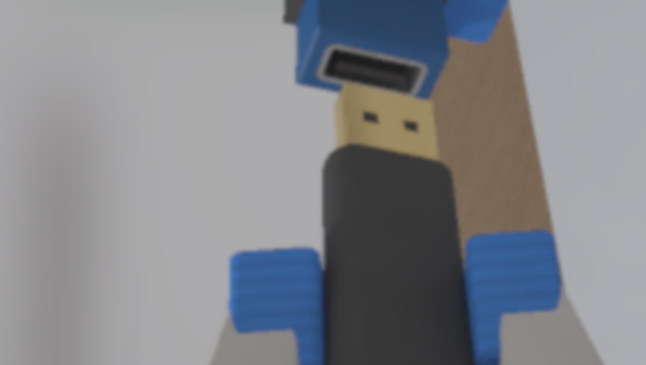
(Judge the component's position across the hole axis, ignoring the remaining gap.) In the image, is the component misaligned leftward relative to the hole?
No

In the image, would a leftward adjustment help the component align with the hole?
Yes

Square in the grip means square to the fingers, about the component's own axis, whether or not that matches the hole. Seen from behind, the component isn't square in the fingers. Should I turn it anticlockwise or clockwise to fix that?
anticlockwise

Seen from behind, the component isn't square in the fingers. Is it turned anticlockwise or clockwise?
clockwise

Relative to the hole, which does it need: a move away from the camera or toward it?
away
